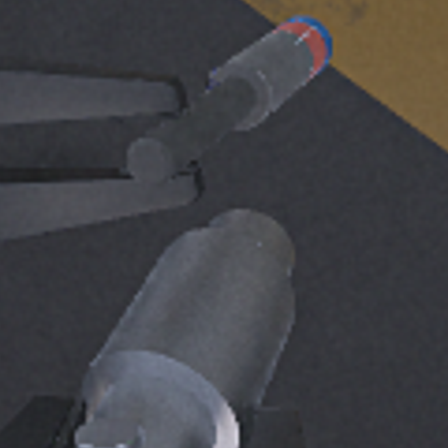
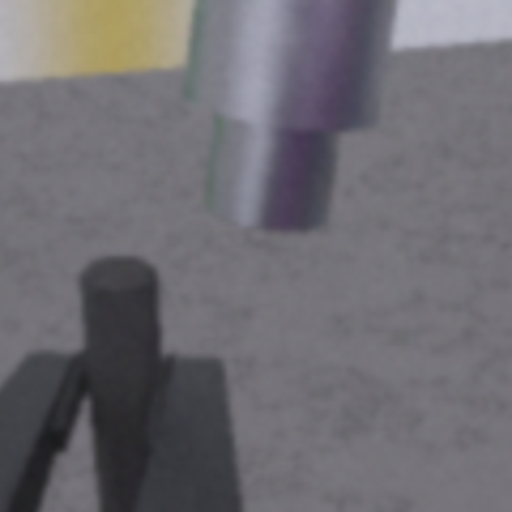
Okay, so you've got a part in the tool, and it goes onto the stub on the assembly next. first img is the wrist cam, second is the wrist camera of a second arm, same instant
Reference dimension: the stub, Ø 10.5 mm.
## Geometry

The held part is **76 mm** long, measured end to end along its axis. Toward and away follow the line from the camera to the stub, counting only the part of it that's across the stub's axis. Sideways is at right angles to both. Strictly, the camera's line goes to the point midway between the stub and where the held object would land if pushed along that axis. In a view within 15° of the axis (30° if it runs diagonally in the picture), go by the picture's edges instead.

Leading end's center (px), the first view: (249, 249)
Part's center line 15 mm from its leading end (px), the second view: (279, 111)
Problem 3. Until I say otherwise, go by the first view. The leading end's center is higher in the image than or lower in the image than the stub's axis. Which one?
Lower
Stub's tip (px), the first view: (147, 164)
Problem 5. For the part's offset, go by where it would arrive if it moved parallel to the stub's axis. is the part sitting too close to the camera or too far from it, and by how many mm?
too close to the camera, 4 mm
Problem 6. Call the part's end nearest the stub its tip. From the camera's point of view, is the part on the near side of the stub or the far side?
The near side.
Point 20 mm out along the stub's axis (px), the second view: (110, 118)
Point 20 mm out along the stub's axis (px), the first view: (101, 199)
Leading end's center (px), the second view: (265, 212)
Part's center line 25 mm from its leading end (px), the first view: (210, 323)
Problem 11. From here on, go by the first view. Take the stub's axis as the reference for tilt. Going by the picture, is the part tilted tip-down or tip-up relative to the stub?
tip-up
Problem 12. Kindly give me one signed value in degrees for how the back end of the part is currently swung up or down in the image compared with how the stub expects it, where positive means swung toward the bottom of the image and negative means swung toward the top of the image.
+8°
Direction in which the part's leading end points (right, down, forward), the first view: [0.20, -0.38, 0.90]
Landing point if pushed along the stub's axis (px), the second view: (265, 222)
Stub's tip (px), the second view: (118, 266)
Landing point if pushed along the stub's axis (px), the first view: (251, 246)
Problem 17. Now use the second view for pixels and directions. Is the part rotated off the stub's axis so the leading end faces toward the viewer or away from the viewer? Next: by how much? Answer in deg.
1° toward
